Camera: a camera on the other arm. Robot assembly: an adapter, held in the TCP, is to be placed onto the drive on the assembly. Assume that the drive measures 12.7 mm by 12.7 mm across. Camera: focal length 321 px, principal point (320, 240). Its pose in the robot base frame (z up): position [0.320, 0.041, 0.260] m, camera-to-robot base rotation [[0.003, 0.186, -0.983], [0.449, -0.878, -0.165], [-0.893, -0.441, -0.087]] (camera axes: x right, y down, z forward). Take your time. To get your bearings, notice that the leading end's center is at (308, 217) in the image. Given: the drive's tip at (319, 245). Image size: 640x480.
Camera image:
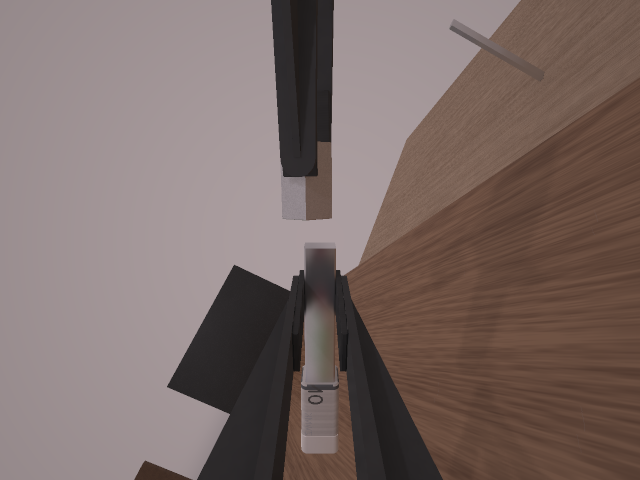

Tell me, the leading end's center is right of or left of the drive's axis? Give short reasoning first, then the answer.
Leading end at (308, 217), drive at (319, 245)
Gap along the axis ≈ 8.3 mm
Pushed straight on, it lands at (308, 234)
Its miss has a component of 11.6 px left
Scale that way ≈ 2.22 px/mm
Offset = 11.6 / 2.22 = 5.2 mm
Final answer: Left
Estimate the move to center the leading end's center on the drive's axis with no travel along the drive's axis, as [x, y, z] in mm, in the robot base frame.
[27.0, 2.6, -5.1]
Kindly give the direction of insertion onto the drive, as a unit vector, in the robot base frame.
[0.00, -0.89, -0.45]
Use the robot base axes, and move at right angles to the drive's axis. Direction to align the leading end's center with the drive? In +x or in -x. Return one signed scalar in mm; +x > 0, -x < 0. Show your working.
Move right ≈ 5.2 mm, along [-0.02, 0.45, -0.89]
Move away from the camera ≈ -27.0 mm, along [-1.00, -0.01, 0.02]
x: 5.2 × -0.02 + -27.0 × -1.0 = 26.9 mm
Final answer: 26.9
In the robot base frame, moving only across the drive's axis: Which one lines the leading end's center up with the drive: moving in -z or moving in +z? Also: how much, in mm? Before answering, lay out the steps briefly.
Move right ≈ 5.2 mm, along [-0.02, 0.45, -0.89]
Move away from the camera ≈ -27.0 mm, along [-1.00, -0.01, 0.02]
z: 5.2 × -0.89 + -27.0 × 0.02 = -5.2 mm
Final answer: -z, 5.2 mm
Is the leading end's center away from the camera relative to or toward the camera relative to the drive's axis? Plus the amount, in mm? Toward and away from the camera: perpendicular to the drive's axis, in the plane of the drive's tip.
Away, 27.0 mm
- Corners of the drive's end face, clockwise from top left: (305, 242), (334, 242), (336, 248), (303, 248)
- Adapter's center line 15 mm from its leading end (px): (307, 186)
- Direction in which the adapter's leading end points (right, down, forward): [0.01, 0.98, 0.18]
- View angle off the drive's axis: 78°
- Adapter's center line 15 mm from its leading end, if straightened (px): (307, 186)
